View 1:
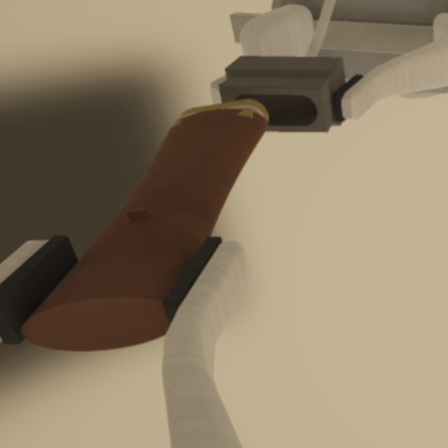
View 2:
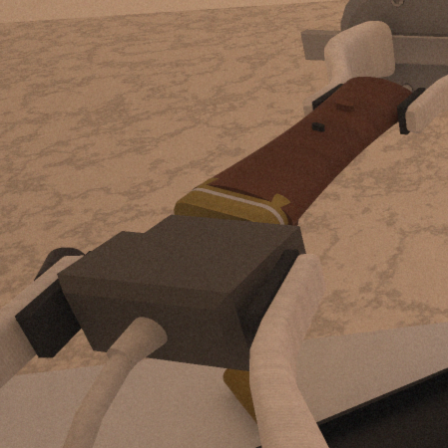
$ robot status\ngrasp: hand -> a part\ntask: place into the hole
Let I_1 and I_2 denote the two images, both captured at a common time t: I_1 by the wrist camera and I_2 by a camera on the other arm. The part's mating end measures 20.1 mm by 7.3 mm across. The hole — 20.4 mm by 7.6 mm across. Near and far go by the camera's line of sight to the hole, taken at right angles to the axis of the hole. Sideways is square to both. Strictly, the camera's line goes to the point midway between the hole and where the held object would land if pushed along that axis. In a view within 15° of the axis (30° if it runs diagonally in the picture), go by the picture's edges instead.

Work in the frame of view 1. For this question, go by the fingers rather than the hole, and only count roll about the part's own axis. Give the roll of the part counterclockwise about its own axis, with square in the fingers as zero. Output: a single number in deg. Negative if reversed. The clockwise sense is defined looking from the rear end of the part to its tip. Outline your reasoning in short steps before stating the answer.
Across its tip, its midline runs from (219, 103) to (231, 131)
Square in the fingers, that would run from (221, 103) to (229, 132)
So it's rolled about 8° counterclockwise
So: 8
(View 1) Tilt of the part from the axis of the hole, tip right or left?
left
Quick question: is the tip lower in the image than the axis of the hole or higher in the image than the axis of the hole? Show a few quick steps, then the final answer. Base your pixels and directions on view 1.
Tip at (225, 117), hole at (274, 110)
Gap along the axis ≈ 7.0 mm
Pushed straight in, it lands at (235, 107)
Its miss has a component of 2.8 px up in the image
Scale that way ≈ 4.21 px/mm
Offset = 2.8 / 4.21 = 0.7 mm
So: higher
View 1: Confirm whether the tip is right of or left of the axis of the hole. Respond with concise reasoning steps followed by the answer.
Tip at (225, 117), hole at (274, 110)
Gap along the axis ≈ 7.0 mm
Pushed straight in, it lands at (235, 107)
Its miss has a component of 39.0 px left
Scale that way ≈ 4.18 px/mm
Offset = 39.0 / 4.18 = 9.3 mm
So: left
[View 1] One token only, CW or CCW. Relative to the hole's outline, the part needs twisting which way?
CW
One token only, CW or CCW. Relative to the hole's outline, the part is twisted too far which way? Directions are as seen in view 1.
CCW
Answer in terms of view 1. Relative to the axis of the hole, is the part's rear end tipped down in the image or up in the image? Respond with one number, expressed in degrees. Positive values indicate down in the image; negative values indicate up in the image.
4
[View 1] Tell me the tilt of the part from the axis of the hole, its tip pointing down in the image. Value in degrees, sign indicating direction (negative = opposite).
-4
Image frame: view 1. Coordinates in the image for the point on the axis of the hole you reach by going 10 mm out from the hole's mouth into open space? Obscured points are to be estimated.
(263, 124)
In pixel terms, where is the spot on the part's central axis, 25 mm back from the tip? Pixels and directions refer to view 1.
(195, 168)
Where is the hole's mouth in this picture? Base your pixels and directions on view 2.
(243, 247)
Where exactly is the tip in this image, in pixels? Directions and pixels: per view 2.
(219, 226)
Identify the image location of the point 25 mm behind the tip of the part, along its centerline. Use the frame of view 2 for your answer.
(291, 167)
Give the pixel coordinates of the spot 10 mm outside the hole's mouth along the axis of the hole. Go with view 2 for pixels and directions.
(273, 221)
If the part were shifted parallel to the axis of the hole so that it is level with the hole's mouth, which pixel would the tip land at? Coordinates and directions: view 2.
(196, 245)
